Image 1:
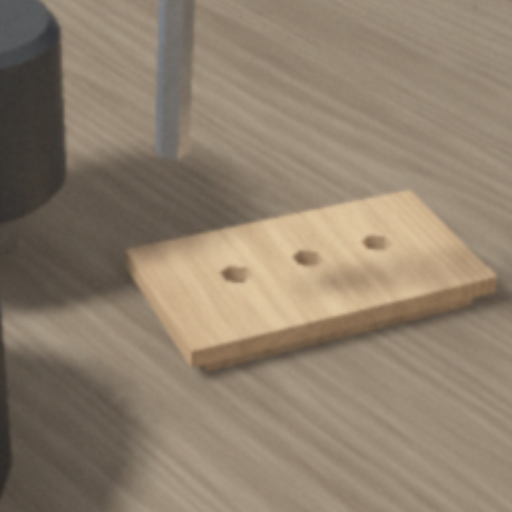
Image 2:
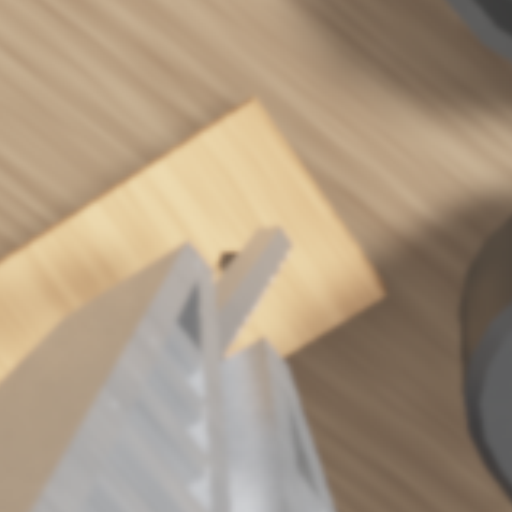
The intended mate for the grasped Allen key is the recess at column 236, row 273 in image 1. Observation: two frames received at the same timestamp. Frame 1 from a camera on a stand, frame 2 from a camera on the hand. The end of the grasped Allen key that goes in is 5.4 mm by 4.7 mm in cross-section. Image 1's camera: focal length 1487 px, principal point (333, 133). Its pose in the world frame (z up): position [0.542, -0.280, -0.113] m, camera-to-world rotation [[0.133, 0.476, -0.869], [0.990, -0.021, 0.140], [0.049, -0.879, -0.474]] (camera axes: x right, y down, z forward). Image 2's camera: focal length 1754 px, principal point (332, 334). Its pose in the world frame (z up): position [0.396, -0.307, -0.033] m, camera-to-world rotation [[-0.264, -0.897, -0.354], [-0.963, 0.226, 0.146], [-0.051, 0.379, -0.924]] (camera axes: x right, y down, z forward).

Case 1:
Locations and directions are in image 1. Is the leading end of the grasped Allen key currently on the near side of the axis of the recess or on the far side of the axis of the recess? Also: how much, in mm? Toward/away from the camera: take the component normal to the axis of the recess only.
Near side, 13.0 mm

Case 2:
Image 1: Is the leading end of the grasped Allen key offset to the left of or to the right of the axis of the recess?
Left

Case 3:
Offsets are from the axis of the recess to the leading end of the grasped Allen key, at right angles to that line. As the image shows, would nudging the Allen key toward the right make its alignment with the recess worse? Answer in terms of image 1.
No

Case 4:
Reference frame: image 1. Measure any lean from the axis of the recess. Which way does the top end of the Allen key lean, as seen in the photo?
Right

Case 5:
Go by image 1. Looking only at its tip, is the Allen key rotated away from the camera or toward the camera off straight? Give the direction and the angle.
Away from the camera, 8°

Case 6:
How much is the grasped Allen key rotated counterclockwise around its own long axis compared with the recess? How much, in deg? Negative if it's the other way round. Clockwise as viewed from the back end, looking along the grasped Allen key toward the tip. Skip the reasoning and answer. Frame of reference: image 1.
0
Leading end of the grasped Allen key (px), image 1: (171, 151)
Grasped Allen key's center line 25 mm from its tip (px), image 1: (176, 18)
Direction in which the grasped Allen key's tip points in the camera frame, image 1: [-0.09, 0.80, 0.59]
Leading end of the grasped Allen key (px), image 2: (271, 245)
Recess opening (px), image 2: (233, 269)
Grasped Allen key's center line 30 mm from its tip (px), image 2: (229, 305)
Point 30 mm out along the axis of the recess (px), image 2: (208, 353)
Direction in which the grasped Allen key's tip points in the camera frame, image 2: [0.11, -0.25, 0.96]
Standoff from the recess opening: 32.0 mm
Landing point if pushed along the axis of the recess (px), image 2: (291, 166)
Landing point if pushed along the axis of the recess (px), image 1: (172, 316)

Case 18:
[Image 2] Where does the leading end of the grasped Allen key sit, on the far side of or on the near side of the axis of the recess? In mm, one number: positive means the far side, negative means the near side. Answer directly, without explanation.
-16.6

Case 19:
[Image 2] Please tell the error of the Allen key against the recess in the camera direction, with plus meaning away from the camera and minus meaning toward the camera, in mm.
-16.6 mm

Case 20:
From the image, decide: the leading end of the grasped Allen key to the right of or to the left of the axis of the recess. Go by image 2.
Right
